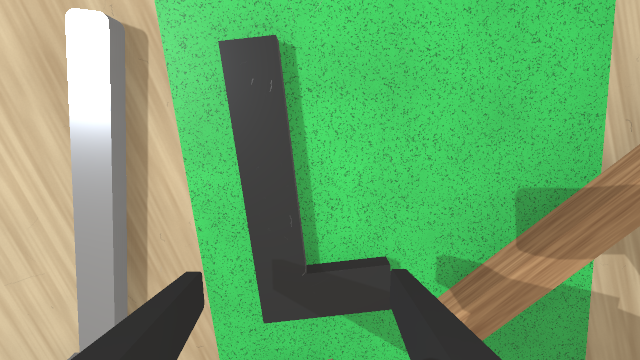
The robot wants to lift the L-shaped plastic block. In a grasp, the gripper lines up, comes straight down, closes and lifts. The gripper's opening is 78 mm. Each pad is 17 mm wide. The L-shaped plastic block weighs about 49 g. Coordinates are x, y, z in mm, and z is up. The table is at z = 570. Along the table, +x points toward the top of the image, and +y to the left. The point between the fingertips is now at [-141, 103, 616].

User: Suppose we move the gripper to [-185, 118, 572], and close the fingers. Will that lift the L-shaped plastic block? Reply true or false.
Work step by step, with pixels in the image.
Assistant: Open fingertips: [209, 317] and [343, 315]
Their height above the table: 2 mm
Way in: a finger hits the L-shaped plastic block at [352, 312].
Answer: false

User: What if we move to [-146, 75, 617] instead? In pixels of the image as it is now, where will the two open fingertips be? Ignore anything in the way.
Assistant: [270, 299] and [456, 296]

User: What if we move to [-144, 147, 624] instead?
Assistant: [80, 309] and [283, 306]

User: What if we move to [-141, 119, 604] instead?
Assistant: [177, 274] and [349, 272]

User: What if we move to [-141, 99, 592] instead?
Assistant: [229, 262] and [386, 260]

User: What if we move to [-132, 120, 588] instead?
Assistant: [187, 242] and [344, 240]
